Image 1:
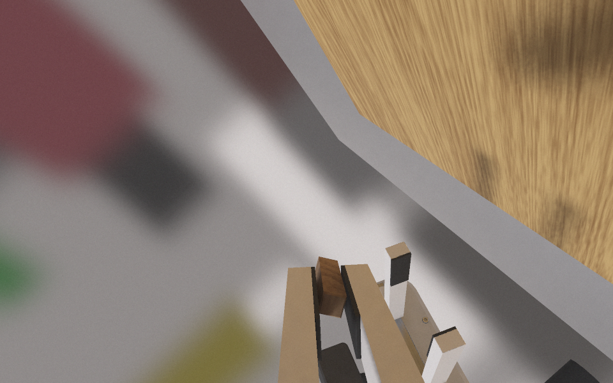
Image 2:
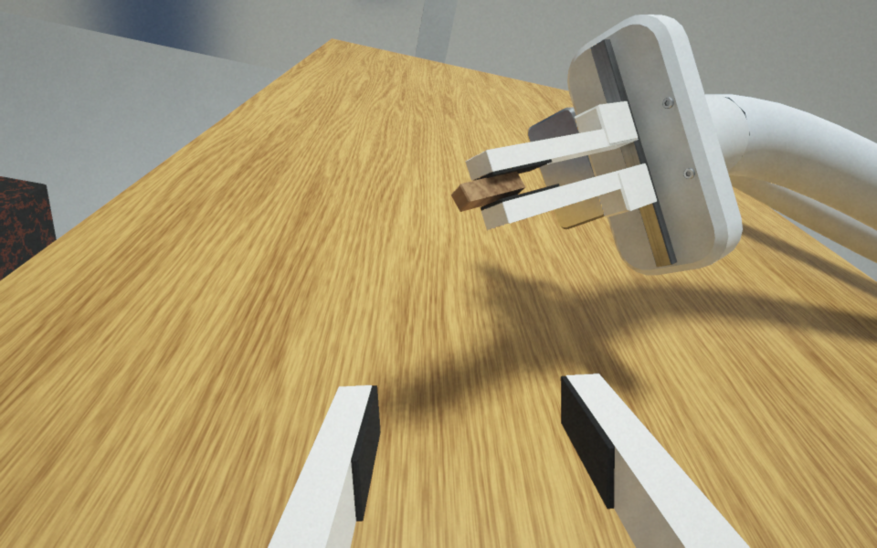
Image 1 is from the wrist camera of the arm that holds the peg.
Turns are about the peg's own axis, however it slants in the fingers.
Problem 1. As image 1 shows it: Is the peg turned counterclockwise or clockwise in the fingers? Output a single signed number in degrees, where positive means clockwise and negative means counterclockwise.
16
